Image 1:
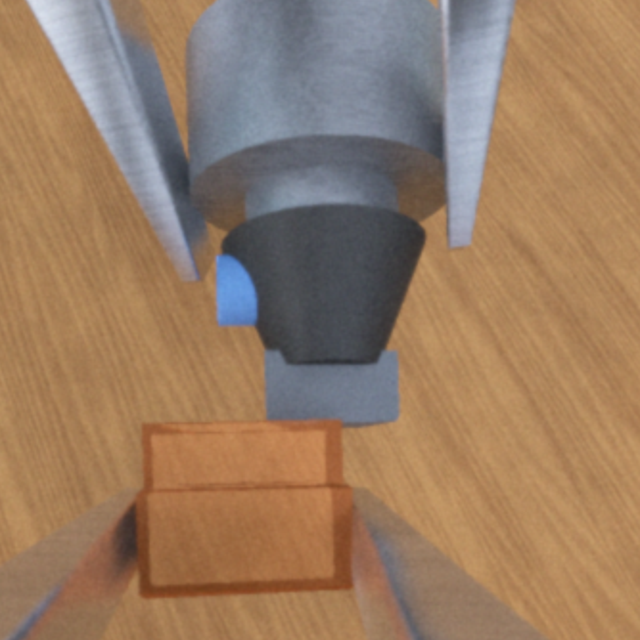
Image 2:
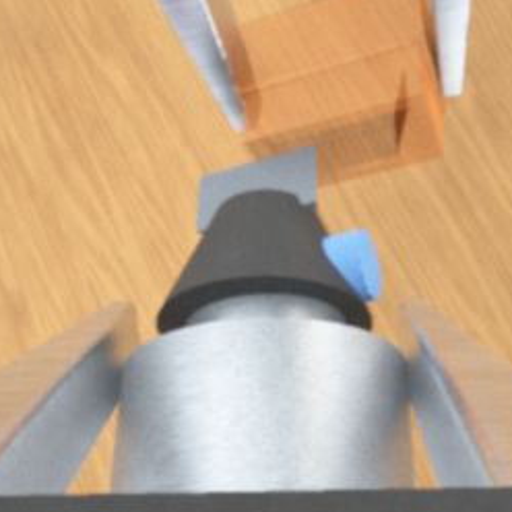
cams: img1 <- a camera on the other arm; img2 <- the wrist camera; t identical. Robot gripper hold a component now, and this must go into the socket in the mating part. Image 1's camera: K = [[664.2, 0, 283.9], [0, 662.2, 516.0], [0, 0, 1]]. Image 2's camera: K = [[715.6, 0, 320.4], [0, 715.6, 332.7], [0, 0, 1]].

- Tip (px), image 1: [328, 425]
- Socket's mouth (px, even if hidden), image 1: [240, 427]
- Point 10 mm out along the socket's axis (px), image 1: [239, 381]
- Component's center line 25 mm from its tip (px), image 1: [325, 313]
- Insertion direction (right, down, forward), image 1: [0.03, 1.00, 0.02]
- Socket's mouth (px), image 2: [345, 149]
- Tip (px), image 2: [267, 175]
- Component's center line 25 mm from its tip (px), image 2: [266, 267]
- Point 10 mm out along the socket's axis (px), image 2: [347, 186]
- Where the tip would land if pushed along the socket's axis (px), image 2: [267, 174]
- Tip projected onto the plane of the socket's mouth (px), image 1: [328, 426]

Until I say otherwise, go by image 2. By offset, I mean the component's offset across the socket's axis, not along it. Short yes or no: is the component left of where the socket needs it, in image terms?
Yes

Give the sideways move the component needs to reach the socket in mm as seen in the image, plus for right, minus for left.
+18 mm

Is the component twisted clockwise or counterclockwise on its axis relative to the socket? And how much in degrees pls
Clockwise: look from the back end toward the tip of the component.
1° counterclockwise

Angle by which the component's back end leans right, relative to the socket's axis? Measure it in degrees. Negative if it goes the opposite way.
0

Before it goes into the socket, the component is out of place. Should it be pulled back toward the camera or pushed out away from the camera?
Pulled back
